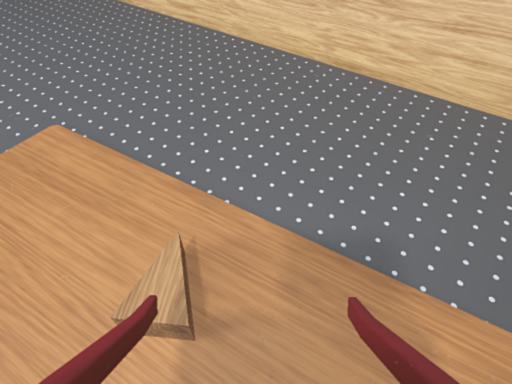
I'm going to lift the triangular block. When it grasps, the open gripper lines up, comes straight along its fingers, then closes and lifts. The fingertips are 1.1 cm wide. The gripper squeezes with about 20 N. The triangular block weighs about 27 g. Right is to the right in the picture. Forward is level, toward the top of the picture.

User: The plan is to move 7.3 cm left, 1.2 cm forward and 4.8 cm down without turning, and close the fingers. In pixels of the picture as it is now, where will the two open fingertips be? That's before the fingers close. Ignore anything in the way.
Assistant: (66, 315) and (215, 316)

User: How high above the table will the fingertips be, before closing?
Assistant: 1.2 cm

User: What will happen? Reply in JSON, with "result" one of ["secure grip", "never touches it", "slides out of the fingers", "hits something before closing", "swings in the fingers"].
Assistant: {"result": "secure grip"}

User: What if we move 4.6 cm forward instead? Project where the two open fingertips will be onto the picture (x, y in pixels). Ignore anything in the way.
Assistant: (174, 231) and (332, 232)

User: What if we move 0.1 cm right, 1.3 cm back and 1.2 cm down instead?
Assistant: (160, 339) and (350, 340)

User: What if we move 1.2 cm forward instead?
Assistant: (162, 283) and (343, 285)

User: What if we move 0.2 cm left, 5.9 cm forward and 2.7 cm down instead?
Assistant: (181, 237) and (317, 238)
